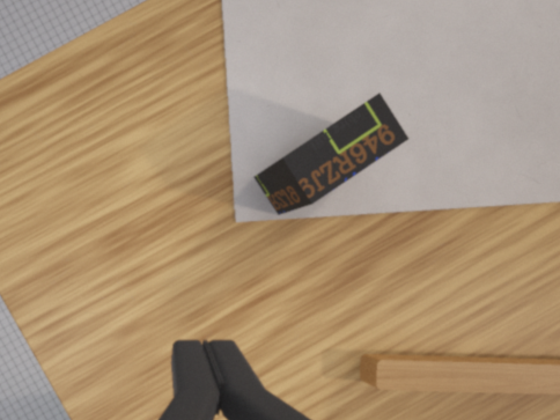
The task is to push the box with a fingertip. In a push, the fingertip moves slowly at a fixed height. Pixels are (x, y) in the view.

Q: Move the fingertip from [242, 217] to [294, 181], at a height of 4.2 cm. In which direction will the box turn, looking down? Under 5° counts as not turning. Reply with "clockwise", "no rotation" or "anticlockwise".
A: no rotation
